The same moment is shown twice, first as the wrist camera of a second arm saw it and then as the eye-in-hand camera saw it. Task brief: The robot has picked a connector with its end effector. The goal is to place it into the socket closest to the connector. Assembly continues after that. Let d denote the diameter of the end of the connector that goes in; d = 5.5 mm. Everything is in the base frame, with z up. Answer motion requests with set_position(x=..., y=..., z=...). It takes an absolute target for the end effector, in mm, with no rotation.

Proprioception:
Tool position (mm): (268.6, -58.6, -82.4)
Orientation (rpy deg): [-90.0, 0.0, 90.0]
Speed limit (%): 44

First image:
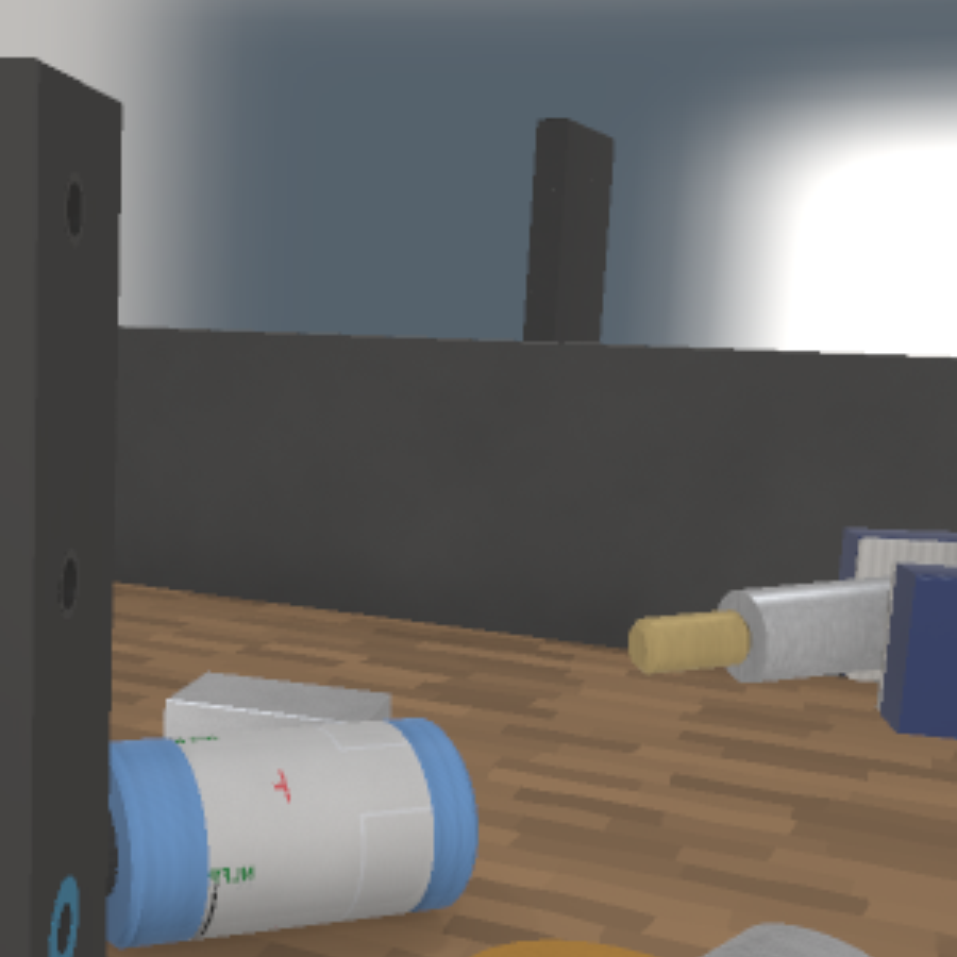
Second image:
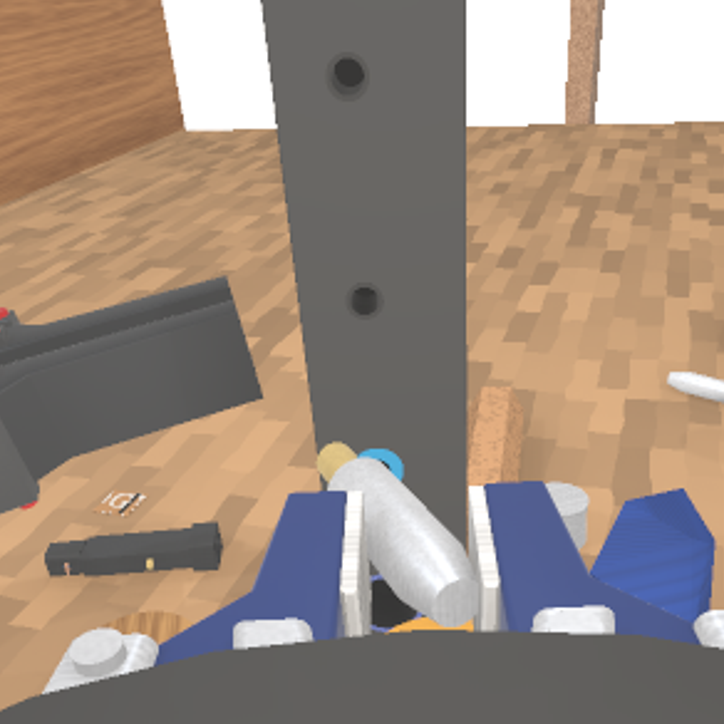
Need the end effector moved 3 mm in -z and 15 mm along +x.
set_position(x=283.6, y=-58.6, z=-85.4)
